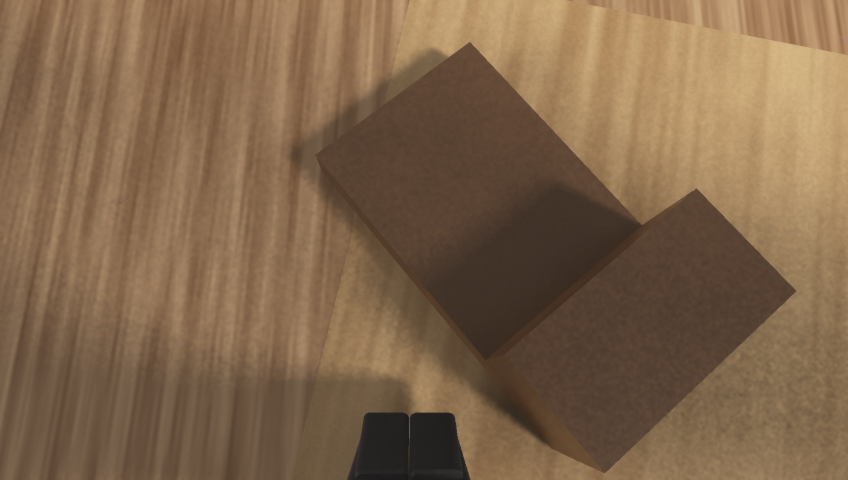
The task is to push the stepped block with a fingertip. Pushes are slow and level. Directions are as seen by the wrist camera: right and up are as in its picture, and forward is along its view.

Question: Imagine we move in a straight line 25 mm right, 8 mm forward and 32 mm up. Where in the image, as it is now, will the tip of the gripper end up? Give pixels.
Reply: (516, 314)

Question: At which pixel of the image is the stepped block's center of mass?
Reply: (550, 269)

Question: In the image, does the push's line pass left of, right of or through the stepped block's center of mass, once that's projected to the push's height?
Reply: Through it

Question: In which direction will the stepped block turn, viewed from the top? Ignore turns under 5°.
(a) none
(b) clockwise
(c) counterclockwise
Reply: a
